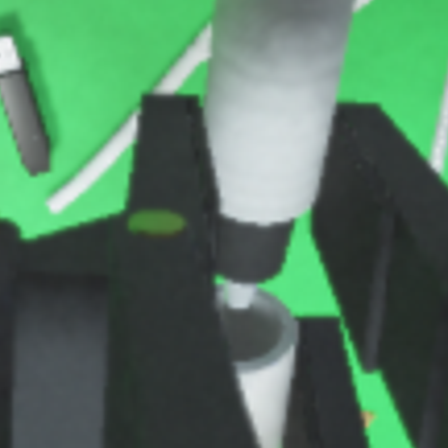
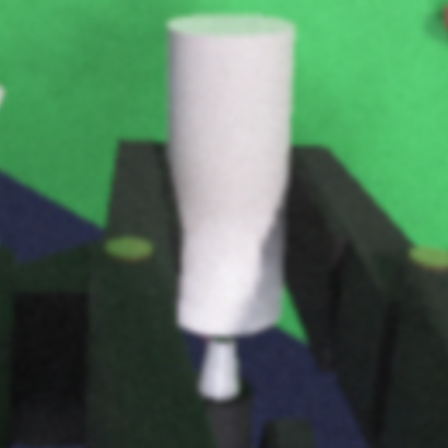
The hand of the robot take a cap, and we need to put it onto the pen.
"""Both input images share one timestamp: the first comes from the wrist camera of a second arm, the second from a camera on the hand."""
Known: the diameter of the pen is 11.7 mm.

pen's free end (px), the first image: (238, 298)
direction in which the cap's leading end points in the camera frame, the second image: [0.00, 0.95, 0.32]
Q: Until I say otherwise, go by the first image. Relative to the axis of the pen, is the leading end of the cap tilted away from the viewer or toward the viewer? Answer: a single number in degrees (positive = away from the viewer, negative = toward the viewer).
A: -0.9
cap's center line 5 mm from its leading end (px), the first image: (233, 348)
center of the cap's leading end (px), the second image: (223, 308)
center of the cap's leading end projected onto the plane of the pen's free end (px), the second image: (220, 339)
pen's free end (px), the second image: (222, 339)
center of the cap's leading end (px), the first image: (235, 325)
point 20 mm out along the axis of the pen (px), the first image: (223, 393)
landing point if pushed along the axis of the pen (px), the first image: (239, 299)
